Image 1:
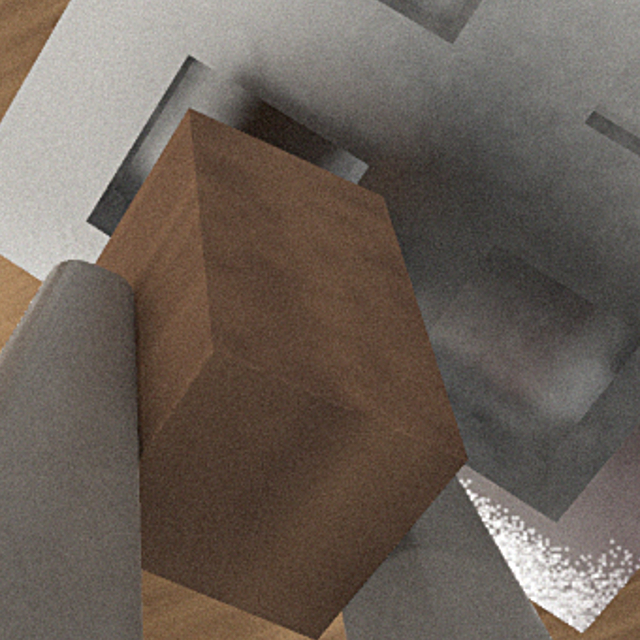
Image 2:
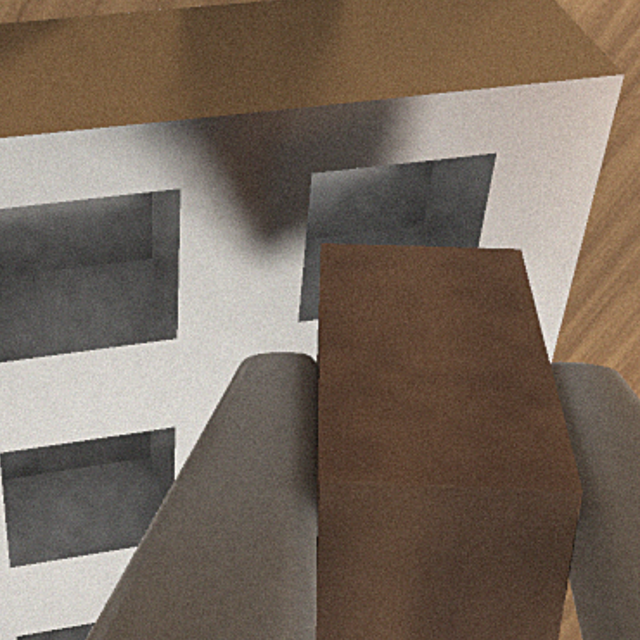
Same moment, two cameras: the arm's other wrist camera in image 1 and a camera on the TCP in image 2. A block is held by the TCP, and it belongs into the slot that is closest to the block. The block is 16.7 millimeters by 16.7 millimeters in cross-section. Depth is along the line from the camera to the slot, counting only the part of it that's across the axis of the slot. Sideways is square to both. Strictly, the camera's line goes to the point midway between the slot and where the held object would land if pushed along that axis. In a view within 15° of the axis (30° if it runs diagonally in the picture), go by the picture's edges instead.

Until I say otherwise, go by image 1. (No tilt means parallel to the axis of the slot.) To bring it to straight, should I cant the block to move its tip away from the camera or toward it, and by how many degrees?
Tip away from the camera, 10°
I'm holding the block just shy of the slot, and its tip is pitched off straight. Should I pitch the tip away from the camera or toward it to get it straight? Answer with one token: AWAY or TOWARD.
AWAY
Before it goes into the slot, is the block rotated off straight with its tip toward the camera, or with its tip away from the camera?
It's rotated with its tip toward the camera.
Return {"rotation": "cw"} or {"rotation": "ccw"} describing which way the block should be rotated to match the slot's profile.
{"rotation": "cw"}
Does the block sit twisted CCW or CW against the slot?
It sits twisted 2° CCW.
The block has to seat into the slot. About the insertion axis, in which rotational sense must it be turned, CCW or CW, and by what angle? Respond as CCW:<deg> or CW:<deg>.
CW:2
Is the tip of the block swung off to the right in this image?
No.
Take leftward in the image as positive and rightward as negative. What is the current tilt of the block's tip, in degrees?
17°
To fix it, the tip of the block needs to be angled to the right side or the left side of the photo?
It needs to be angled to the right side.
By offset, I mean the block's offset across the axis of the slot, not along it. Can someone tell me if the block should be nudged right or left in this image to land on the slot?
It should be nudged left.
